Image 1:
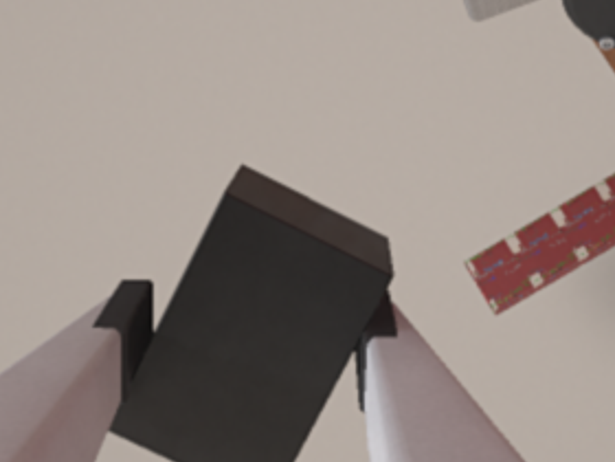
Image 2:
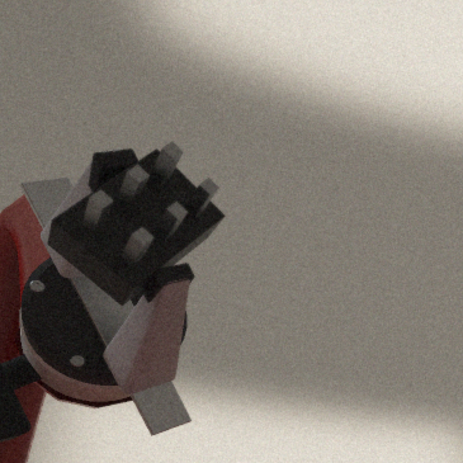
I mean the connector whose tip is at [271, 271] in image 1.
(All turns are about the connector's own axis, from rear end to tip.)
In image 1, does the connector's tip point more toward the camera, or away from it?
Away

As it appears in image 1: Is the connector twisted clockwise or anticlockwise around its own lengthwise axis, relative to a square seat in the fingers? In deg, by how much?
Clockwise, 24.8°

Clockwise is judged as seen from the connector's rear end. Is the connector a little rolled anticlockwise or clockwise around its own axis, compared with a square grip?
Clockwise
